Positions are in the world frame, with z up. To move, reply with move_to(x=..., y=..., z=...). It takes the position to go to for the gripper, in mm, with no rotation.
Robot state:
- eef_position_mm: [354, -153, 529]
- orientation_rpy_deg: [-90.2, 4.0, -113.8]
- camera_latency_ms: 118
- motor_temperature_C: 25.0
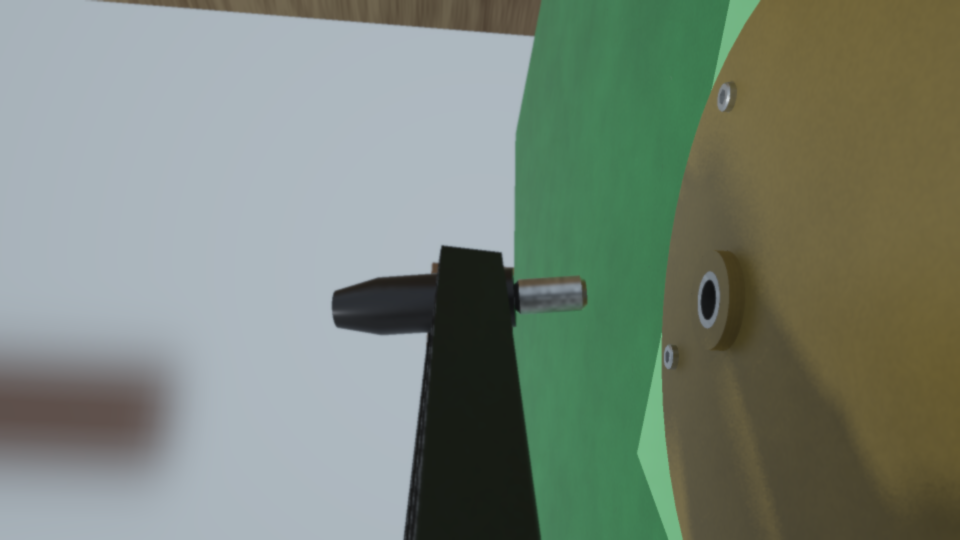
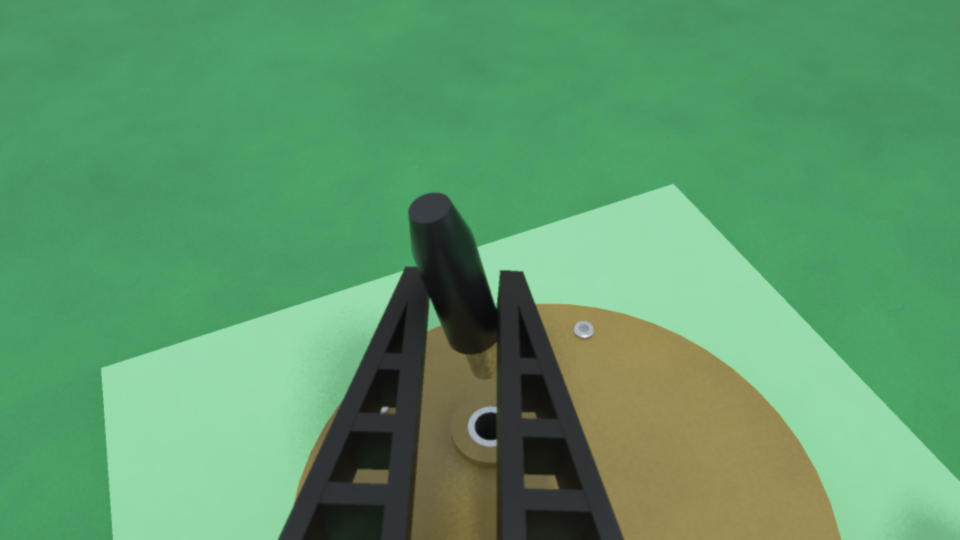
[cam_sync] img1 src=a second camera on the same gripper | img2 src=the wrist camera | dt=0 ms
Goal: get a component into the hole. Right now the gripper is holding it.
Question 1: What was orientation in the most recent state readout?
[-90.2, 4.0, -113.8]
